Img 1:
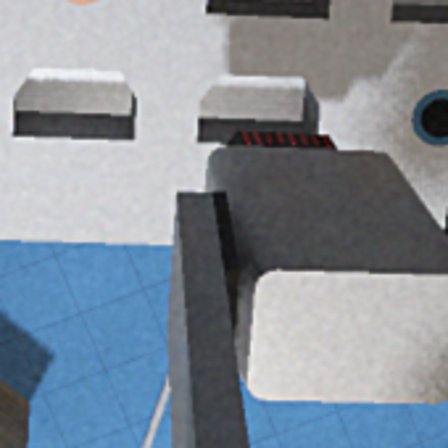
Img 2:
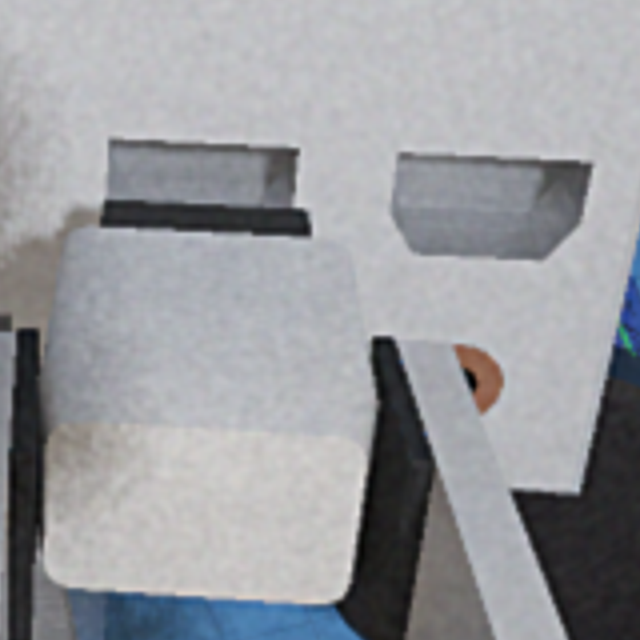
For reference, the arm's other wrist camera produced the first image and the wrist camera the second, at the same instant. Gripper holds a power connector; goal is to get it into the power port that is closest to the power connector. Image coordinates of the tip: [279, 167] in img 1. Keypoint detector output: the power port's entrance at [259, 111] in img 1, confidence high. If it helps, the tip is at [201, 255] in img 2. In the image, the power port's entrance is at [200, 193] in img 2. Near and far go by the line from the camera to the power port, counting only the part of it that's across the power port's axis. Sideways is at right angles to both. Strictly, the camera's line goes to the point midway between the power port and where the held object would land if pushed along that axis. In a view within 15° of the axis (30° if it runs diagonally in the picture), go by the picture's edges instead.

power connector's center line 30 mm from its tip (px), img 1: [336, 292]
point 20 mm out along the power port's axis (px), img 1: [287, 169]
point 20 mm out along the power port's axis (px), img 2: [199, 295]
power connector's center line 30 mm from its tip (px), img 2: [200, 447]
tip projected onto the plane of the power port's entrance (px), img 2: [202, 178]
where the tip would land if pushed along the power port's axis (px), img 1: [257, 122]
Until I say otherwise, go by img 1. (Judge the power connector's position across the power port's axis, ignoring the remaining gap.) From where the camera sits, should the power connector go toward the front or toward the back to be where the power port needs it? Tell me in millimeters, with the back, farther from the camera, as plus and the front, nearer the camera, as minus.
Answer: -1.4 mm
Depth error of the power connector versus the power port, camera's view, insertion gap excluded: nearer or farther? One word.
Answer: farther
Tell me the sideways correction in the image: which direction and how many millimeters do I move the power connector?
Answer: Right, 0.9 mm
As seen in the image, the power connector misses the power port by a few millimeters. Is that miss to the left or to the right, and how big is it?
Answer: To the left, 0.9 mm
